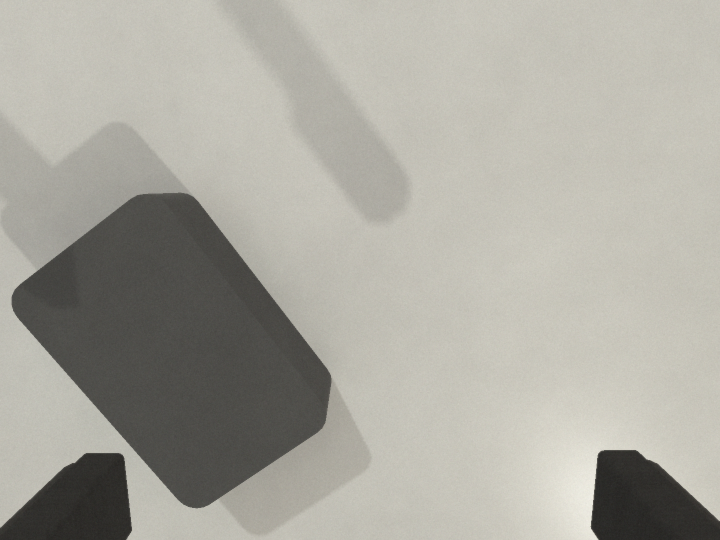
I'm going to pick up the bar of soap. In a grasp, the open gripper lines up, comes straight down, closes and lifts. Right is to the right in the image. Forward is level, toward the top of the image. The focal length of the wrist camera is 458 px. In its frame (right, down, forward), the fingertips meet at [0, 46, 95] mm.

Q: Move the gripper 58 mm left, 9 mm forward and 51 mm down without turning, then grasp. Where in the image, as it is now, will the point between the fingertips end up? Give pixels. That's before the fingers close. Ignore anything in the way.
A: [174, 358]

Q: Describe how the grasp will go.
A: It's held firmly, and lifts cleanly.
